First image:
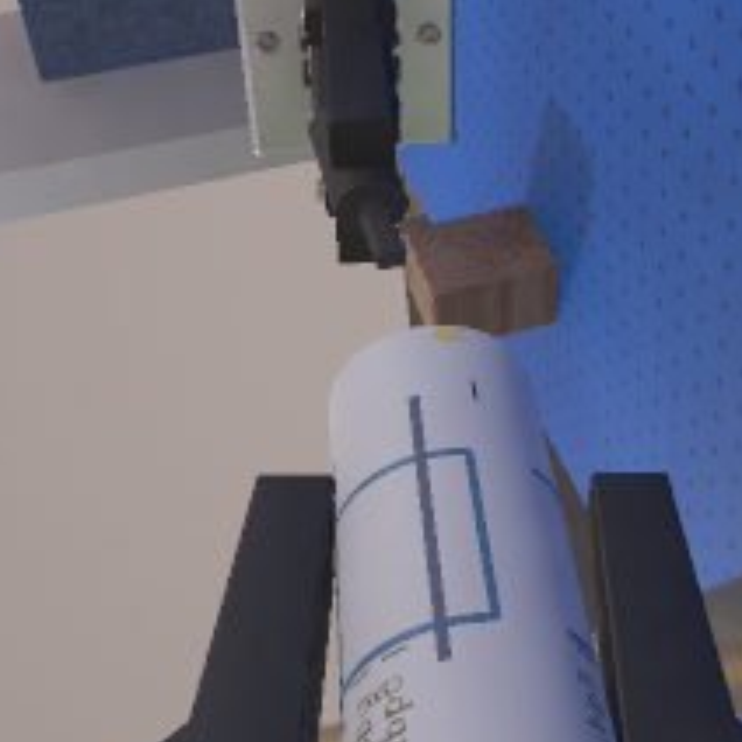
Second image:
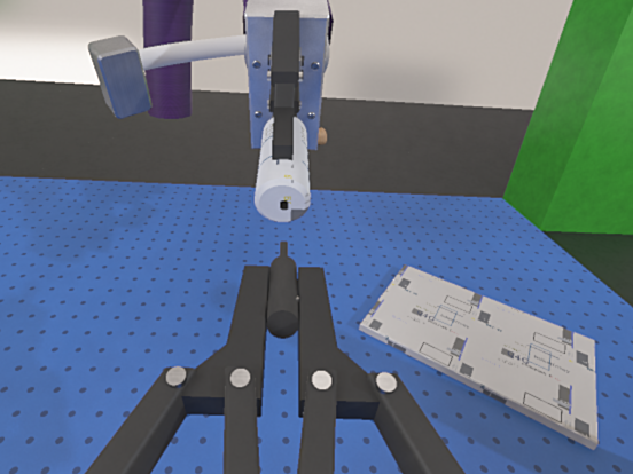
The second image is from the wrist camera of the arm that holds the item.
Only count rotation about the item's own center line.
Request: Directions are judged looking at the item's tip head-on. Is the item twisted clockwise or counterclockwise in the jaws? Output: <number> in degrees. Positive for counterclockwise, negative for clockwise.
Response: 0
